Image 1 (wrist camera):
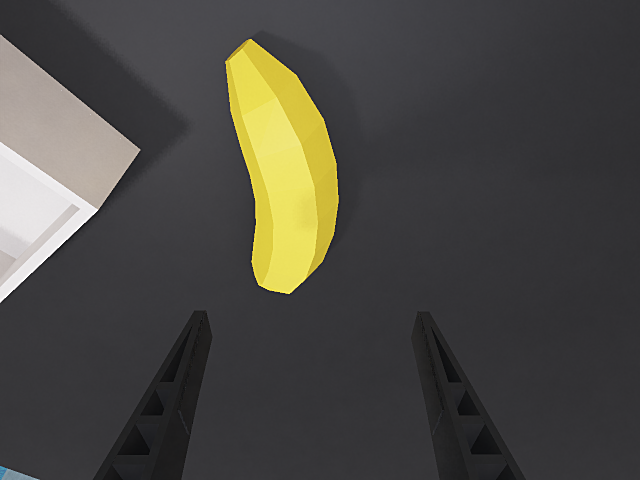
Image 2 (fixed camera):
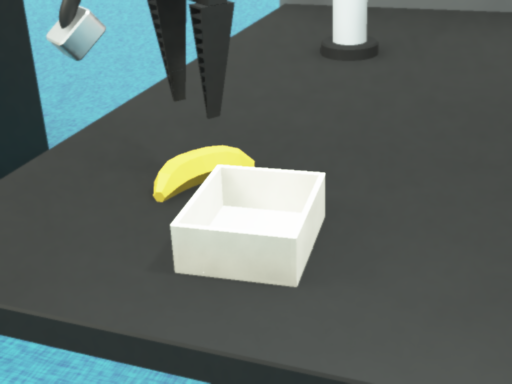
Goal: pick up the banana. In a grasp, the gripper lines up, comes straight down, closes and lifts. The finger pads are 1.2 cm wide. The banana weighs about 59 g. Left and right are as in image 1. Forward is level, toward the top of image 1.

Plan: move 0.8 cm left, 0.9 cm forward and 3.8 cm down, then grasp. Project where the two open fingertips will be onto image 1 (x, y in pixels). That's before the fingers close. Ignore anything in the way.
[204, 224] and [376, 225]

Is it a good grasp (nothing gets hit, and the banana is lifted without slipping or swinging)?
No.
